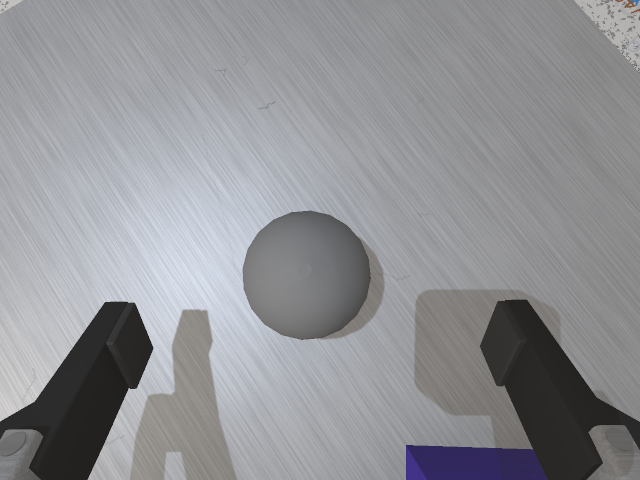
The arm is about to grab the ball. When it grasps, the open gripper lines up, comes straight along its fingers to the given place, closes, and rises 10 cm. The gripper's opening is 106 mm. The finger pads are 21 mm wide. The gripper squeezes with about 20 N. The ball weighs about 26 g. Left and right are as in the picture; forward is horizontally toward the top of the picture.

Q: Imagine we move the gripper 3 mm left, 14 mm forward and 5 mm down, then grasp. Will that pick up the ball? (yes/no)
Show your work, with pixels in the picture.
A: Open fingertips: (146, 282) and (468, 280)
Their height above the table: 27 mm
Way in: clear.
The fingers overlap it by 16 mm from their tips.
Width at the pads: 40 mm
Once gripped, the pads press on it about 15° from head-on.
Weight: about 26 g
Center of mass: (306, 274)
The pads can hold that.
Answer: yes
